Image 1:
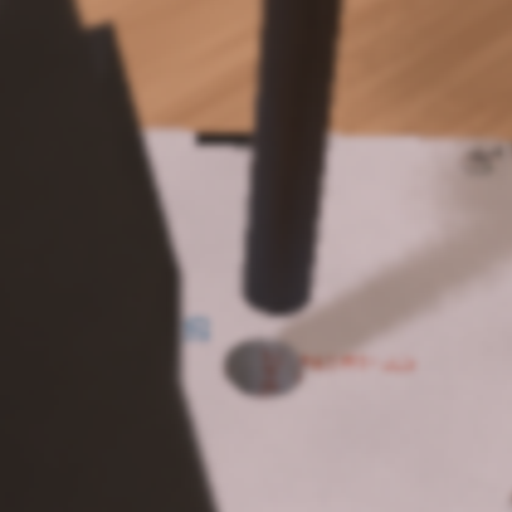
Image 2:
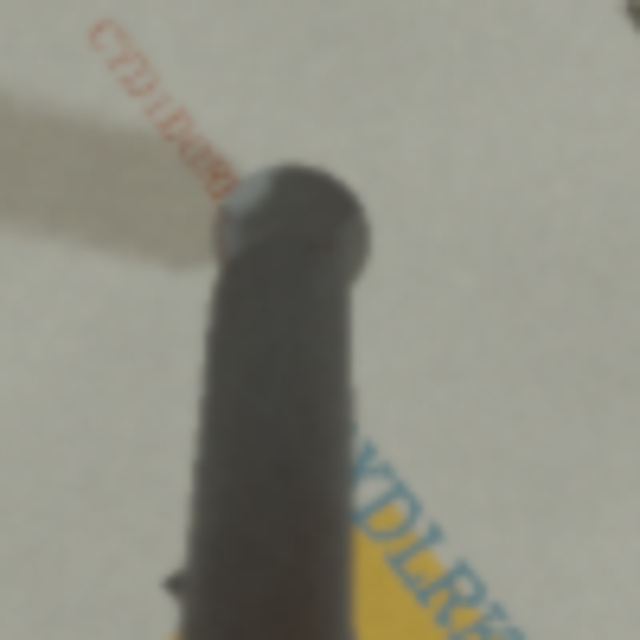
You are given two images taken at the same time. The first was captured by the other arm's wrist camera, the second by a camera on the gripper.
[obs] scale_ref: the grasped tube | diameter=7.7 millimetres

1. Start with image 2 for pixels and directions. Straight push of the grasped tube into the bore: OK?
No. Shift the grasped tube 0.5 mm away from the camera. Then guide it straight in.
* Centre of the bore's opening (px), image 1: (263, 367)
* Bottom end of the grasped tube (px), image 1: (276, 291)
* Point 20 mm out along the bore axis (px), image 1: (275, 235)
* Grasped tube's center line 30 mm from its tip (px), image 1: (296, 69)
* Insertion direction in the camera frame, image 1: [-0.02, 0.75, 0.66]
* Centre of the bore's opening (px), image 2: (291, 239)
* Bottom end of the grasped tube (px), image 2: (280, 307)
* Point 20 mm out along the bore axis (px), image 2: (286, 374)
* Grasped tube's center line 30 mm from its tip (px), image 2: (270, 549)
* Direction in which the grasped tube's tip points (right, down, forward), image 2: [0.02, -0.28, 0.96]
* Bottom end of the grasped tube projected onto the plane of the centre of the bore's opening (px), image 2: (283, 231)
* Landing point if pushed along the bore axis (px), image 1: (270, 367)
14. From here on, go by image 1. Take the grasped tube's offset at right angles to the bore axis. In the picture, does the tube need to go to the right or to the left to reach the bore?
It needs to go to the left.
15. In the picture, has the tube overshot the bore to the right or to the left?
It has overshot to the right.
